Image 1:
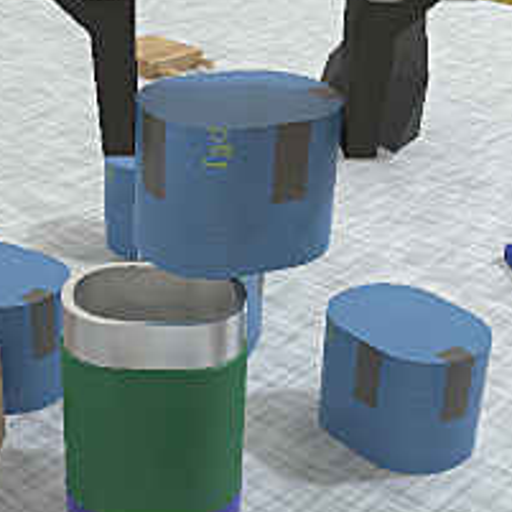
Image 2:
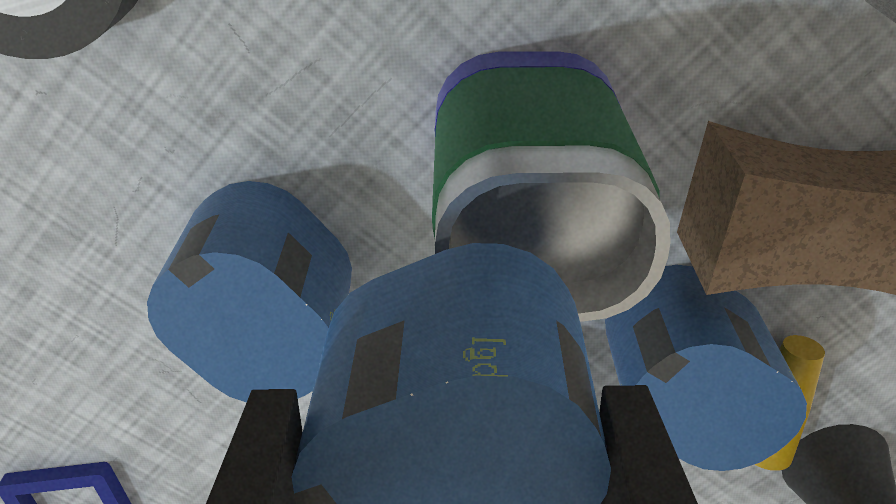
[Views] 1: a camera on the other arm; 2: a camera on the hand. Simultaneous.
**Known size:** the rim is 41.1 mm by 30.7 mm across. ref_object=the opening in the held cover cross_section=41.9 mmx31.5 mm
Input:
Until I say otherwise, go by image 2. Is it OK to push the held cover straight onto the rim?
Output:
No. Turn the held cover 25° clockwise, as seen from its tail end. Move the held cover 19 mm right and 12 mm toward the camera. Then slide it straight on.
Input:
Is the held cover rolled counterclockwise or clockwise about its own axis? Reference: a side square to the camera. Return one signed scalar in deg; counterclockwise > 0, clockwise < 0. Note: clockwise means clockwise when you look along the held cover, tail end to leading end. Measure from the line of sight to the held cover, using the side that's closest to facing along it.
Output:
27
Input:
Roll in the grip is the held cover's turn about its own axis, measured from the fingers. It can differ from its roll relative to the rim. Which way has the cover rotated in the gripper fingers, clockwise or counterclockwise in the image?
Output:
Counterclockwise
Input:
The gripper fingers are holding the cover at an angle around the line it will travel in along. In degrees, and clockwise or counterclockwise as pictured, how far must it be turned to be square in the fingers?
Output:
25 degrees, clockwise
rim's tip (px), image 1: (154, 292)
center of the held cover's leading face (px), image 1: (232, 240)
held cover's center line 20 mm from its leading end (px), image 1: (236, 159)
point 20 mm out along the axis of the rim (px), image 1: (154, 209)
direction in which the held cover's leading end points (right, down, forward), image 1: [-0.04, 0.86, 0.51]
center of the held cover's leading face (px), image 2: (452, 338)
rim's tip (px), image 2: (551, 251)
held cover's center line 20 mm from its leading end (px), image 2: (451, 416)
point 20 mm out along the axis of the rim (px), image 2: (565, 320)
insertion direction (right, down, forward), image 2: [0.00, -0.53, 0.85]
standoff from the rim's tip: 6 mm
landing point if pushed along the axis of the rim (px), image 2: (452, 317)
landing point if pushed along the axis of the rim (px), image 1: (231, 265)
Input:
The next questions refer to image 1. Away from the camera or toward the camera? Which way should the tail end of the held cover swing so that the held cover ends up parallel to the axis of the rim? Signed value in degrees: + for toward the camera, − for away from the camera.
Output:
-1
